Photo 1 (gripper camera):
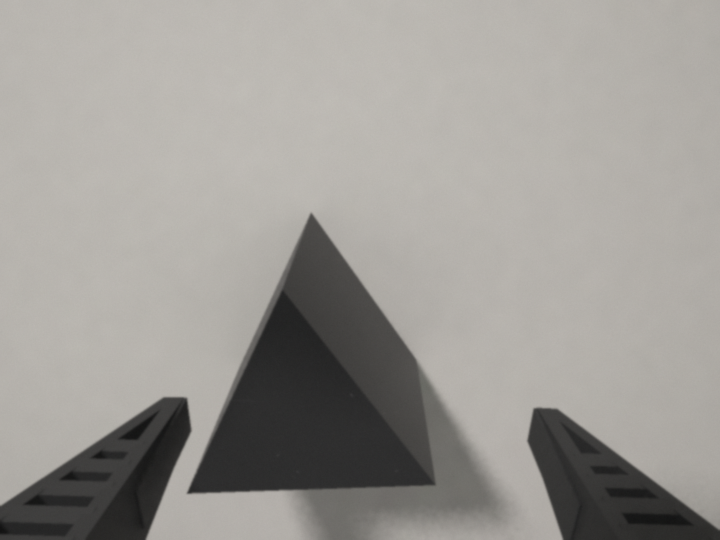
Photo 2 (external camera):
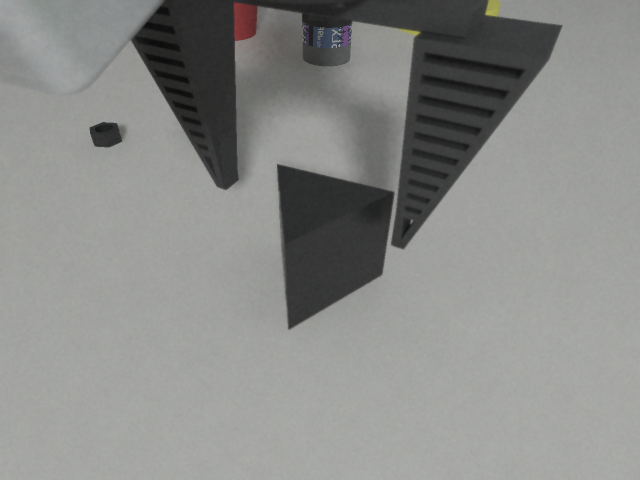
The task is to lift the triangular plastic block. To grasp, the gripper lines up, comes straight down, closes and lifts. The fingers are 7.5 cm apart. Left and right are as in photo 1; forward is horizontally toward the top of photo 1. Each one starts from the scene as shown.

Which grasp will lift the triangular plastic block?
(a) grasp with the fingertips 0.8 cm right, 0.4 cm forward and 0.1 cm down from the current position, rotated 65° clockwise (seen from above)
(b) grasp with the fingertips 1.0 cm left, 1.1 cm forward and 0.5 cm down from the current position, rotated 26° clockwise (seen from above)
(b)

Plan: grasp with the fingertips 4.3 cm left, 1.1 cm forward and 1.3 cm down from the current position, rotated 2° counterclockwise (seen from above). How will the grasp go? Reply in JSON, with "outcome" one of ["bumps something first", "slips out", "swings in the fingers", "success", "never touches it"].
{"outcome": "bumps something first"}

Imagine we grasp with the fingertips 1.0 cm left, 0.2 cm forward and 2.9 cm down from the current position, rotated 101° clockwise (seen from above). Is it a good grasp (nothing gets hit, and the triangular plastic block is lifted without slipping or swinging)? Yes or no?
No
